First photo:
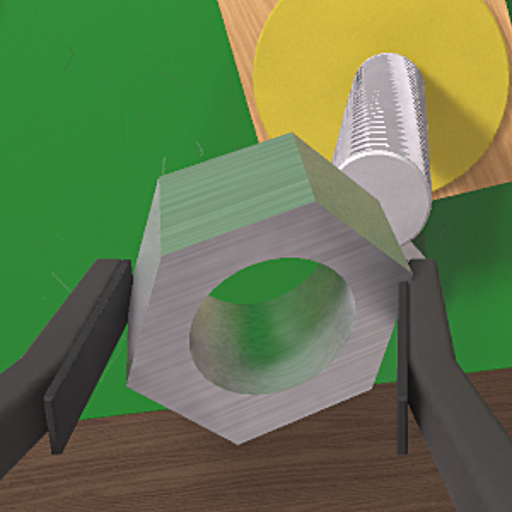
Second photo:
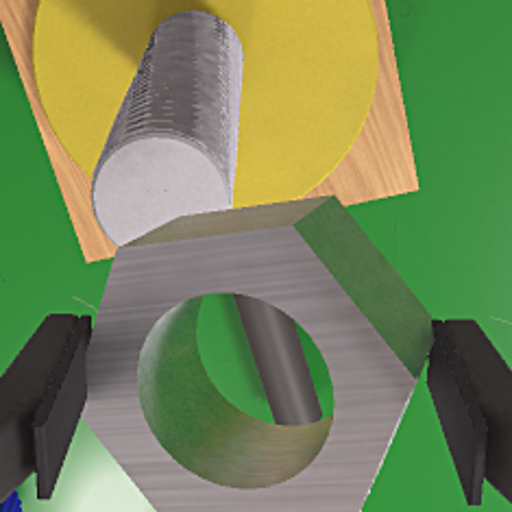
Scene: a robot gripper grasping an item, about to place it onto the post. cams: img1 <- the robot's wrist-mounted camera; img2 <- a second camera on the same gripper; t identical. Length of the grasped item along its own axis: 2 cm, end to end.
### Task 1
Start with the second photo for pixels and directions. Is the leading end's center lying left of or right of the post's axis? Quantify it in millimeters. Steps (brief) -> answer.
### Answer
Leading end at (280, 341), post at (160, 201)
Gap along the axis ≈ 33.1 mm
Pushed straight on, it lands at (278, 241)
Its miss has a component of 121.5 px right
Scale that way ≈ 6.05 px/mm
Offset = 121.5 / 6.05 = 20.1 mm
Final answer: Right, 20.1 mm

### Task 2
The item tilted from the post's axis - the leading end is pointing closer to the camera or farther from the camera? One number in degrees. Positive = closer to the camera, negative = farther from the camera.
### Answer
-10

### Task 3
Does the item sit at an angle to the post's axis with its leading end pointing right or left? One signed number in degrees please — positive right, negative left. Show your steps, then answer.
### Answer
Leading end at (280, 341)
20 mm back along its center line: (233, 392)
If it were straight, that would be at (283, 425)
The difference has a component of 52.5 px left
At about 8.29 px/mm, that's 52.5 / 8.29 = 6.3 mm
Its tail end leans asin(6.3 / 20) = 18° that way, so its leading end points right
Final answer: +18

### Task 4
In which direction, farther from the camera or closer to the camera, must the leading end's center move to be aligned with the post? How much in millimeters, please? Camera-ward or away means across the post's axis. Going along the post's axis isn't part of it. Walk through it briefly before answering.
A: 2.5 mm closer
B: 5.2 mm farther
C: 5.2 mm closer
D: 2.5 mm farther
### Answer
The second photo: leading end at (280, 341), post at (160, 201)
The first photo: leading end at (257, 243), post at (377, 202)
Let g be the gap along the axis, d the offset away from the second photo's camera, and s the offset to the right in the second photo
s ≈ 20.1 mm
In the second photo it looks 14.8 mm out along the axis: 0.39 g + 0.91 d - 0.14 s = 14.8
In the first photo it looks 8.7 mm out along the axis: 0.41 g - 0.91 d - 0.01 s = 8.7
Solving: g = 33.1 mm, d = 5.2 mm
Final answer: C
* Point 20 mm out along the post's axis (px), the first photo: (373, 246)
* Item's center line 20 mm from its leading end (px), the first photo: (274, 326)
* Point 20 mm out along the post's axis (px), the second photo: (147, 253)
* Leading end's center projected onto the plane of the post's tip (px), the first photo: (286, 171)
